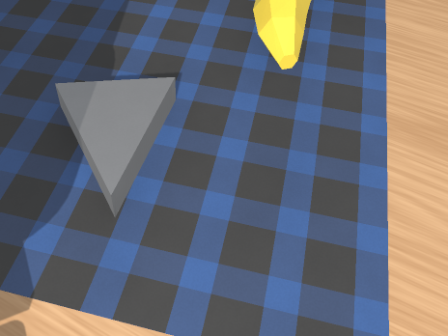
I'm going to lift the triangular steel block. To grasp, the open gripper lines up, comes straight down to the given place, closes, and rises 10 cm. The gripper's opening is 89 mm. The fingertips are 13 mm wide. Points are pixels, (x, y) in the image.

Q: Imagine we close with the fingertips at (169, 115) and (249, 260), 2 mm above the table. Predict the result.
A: A finger hits the triangular steel block on the way in.
